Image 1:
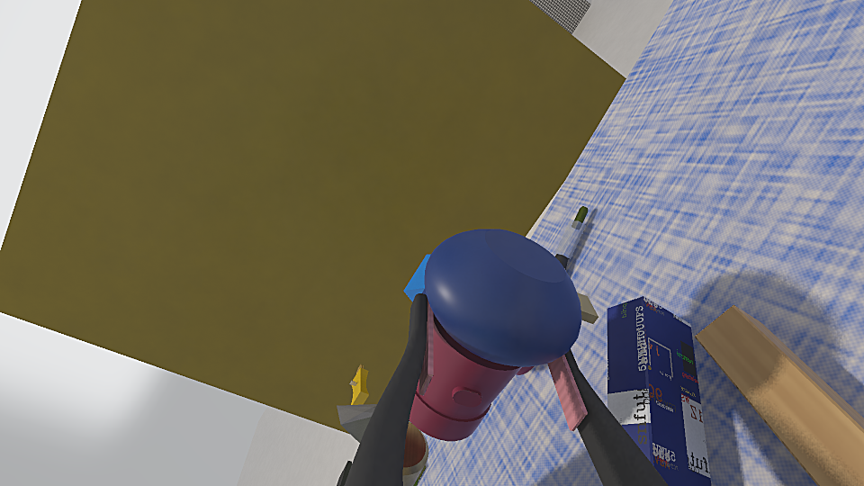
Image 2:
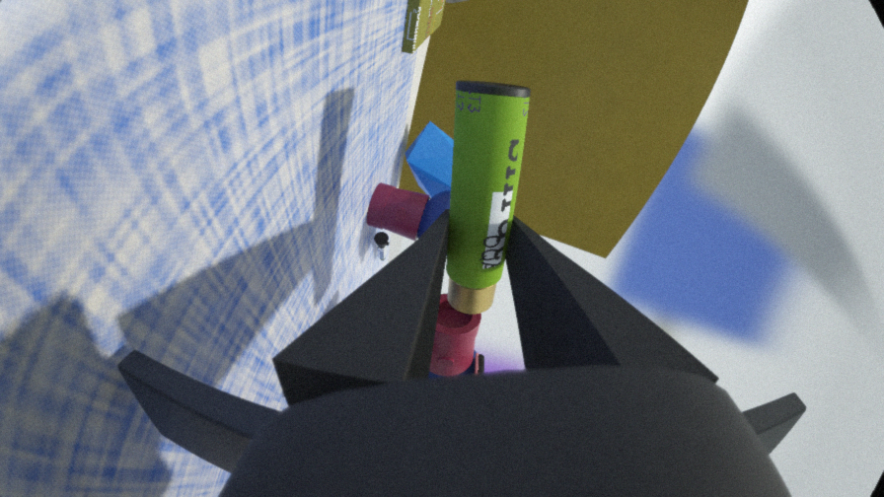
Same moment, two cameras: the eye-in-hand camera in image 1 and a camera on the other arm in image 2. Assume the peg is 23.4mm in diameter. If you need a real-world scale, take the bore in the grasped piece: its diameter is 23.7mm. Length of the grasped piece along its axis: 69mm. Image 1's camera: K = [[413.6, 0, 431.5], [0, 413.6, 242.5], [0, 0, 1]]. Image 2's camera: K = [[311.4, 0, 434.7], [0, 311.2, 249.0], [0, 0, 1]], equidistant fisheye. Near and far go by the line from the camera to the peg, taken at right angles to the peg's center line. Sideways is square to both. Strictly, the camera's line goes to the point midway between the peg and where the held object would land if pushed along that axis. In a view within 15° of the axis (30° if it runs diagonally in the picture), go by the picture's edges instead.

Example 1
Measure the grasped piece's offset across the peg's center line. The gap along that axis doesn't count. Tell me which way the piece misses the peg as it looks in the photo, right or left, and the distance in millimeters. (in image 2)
Left, 8.9 millimeters
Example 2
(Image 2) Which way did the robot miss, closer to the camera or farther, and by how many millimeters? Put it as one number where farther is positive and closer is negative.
+7.5 mm
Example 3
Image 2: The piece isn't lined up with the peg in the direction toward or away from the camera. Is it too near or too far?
Too far
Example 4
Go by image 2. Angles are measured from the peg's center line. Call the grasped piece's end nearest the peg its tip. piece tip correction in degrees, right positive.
-2
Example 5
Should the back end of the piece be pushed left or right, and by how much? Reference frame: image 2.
Right, 2°
